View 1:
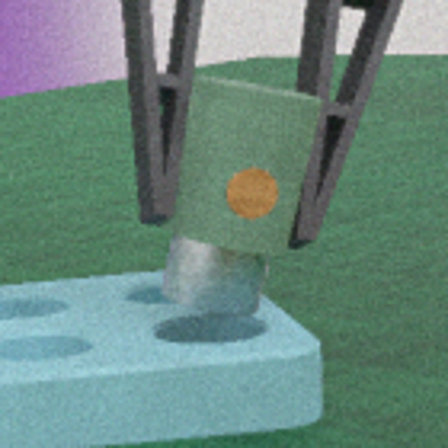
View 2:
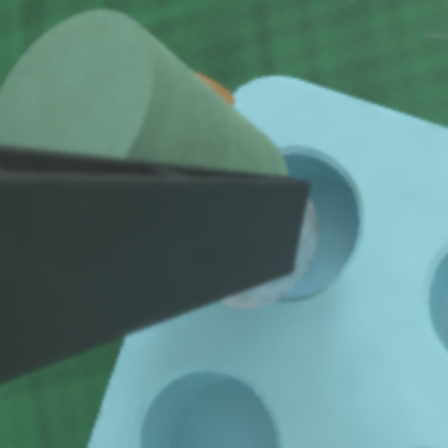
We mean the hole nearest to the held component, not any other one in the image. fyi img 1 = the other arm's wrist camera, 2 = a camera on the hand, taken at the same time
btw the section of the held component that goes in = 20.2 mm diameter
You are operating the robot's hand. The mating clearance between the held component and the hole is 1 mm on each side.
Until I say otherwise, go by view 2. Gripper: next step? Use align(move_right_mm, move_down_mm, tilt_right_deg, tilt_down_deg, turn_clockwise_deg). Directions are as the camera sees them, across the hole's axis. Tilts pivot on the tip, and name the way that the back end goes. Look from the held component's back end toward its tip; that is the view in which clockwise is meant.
align(2.4, -4.1, 14, 6, 0)
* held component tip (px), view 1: [208, 303]
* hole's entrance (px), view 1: [209, 328]
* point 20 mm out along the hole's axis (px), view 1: [204, 232]
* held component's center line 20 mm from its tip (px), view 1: [230, 209]
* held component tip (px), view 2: [260, 242]
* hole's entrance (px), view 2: [286, 222]
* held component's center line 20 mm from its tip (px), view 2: [183, 192]
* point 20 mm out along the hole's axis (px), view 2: [245, 185]
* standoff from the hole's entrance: 4.2 mm
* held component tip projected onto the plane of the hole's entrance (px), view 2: [268, 249]
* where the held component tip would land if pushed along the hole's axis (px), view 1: [209, 322]
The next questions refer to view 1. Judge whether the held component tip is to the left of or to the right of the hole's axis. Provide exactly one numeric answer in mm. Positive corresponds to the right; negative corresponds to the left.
0.1
